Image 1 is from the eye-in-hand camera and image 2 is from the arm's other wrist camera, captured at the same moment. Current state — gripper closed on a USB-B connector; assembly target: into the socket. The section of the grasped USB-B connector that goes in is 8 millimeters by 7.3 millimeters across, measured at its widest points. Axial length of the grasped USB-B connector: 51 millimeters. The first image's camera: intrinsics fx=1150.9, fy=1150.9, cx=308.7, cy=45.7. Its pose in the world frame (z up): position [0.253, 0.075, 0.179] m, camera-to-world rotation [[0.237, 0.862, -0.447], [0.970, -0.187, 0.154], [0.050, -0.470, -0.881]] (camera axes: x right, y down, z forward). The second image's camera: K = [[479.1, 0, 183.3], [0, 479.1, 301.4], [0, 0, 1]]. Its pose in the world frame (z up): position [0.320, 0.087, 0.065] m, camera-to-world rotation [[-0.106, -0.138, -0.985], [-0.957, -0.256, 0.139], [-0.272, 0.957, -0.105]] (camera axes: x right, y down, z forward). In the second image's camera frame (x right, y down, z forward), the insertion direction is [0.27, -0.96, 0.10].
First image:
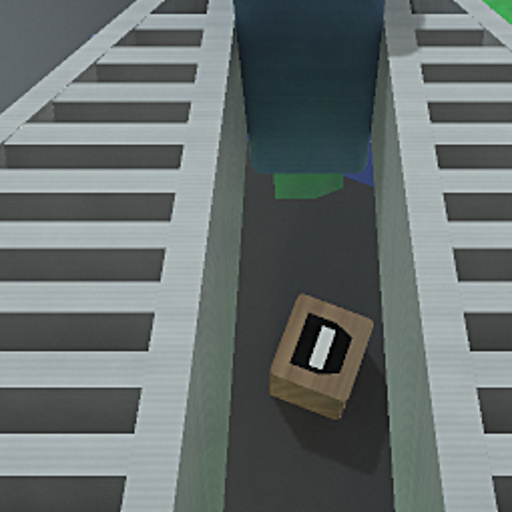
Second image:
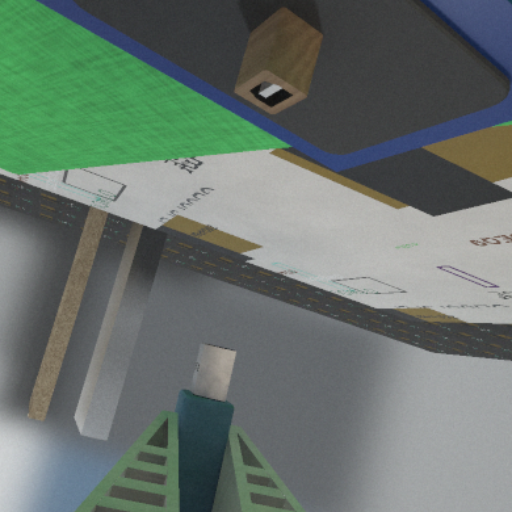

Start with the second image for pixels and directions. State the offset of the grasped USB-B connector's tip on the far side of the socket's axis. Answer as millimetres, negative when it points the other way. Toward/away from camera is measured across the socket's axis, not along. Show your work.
The second image: tip at (217, 346), socket at (269, 93)
The first image: tip at (309, 165), socket at (322, 346)
Let g be the gap along the axis, d the offset away from the second image's camera, and s the offset to the right in the second image
s ≈ 4.0 mm
In the second image it looks 54.7 mm out along the axis: 0.86 g + 0.51 d - 0.01 s = 54.7
In the first image it looks 18.3 mm out along the axis: 0.24 g + 0.88 d - 0.4 s = 18.3
Solving: g = 59.9 mm, d = 6.3 mm
Answer: 6.3
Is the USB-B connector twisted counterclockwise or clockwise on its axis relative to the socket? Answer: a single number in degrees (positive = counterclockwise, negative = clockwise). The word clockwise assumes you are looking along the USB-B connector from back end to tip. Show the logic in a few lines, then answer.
Across its tip, its midline runs from (202, 342) to (232, 349)
Matched to the socket, that would run from (204, 343) to (230, 349)
So it's rolled about 20° counterclockwise
Answer: 20
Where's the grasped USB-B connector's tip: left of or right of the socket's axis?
right
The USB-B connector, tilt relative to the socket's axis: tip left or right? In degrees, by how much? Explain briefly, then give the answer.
Tip at (217, 346)
30 mm back along its center line: (188, 474)
If it were straight, that would be at (183, 473)
The difference has a component of 5.9 px right
At about 4.4 px/mm, that's 5.9 / 4.4 = 1.3 mm
Its back end leans asin(1.3 / 30) = 2° that way, so its tip points left
Answer: left, 2°
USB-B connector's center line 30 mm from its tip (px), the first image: (309, 27)
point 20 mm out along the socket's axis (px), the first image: (331, 311)
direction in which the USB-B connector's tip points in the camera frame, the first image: [0.00, 0.49, 0.87]
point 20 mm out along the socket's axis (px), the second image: (247, 172)
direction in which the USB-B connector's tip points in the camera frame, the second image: [0.23, -0.97, 0.08]
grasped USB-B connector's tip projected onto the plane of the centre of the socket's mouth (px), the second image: (282, 111)
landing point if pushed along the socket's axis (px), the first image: (290, 311)
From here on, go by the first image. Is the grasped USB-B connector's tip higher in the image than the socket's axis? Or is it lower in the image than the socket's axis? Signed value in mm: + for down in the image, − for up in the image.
-5.4
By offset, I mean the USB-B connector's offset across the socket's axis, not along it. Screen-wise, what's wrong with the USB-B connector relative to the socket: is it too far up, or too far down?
It's too far up on the screen.
